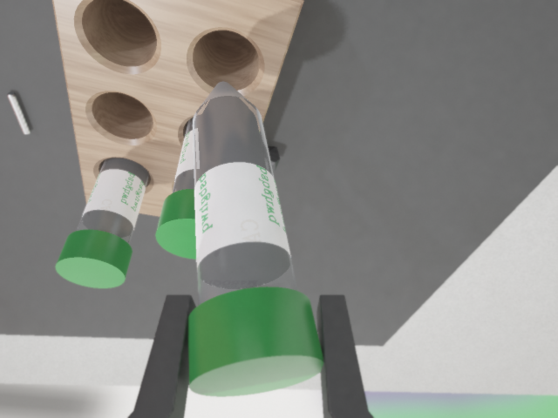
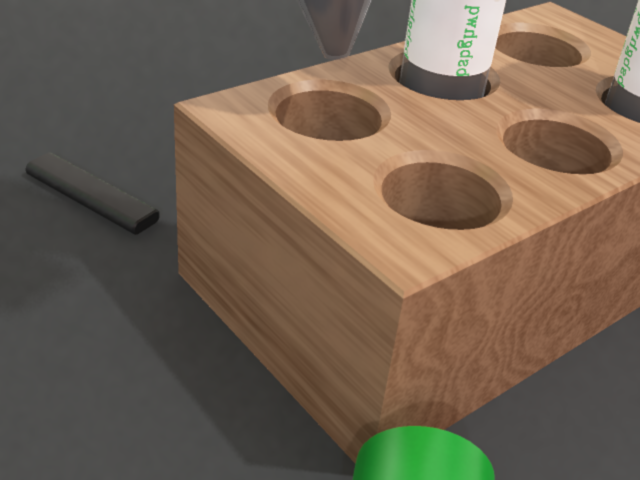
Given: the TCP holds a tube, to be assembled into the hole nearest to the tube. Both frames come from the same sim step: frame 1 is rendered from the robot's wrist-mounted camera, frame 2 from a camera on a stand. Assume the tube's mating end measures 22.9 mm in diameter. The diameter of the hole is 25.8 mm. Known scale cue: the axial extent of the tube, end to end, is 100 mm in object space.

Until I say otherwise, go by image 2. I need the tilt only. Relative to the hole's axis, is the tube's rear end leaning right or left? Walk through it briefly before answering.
Leading end at (336, 55)
10 mm back along its center line: (335, 12)
If it were straight, that would be at (340, 14)
The difference has a component of 5.9 px left
At about 4.46 px/mm, that's 5.9 / 4.46 = 1.3 mm
Its rear end leans asin(1.3 / 10) = 7° that way, so its leading end points right
So: Left

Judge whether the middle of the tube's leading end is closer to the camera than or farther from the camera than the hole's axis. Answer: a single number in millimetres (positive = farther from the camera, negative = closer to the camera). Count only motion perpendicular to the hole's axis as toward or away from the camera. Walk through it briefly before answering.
Image 2: leading end at (336, 55), hole at (329, 108)
Image 1: leading end at (223, 88), hole at (225, 65)
Let g be the gap along the axis, d the offset away from image 2's camera, and s the offset to the right in image 2
s ≈ 0.4 mm
In image 2 it looks 12.1 mm out along the axis: 0.88 g + 0.48 d = 12.1
In image 1 it looks 0.4 mm across the axis (right is positive): 0.72 d - 0.69 s = 0.4
Solving: g = 13.2 mm, d = 0.9 mm
So: 0.9
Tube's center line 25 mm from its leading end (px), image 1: (228, 134)
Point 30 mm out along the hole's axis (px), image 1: (218, 115)
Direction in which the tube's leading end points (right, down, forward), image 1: [-0.16, -0.78, 0.60]
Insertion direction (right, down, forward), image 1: [0.00, -0.79, 0.61]
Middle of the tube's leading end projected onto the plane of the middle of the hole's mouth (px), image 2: (331, 106)
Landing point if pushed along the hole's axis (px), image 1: (226, 68)

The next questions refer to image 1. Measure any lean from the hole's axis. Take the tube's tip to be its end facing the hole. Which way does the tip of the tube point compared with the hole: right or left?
Left

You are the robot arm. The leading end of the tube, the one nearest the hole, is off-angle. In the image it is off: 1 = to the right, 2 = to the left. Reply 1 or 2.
2
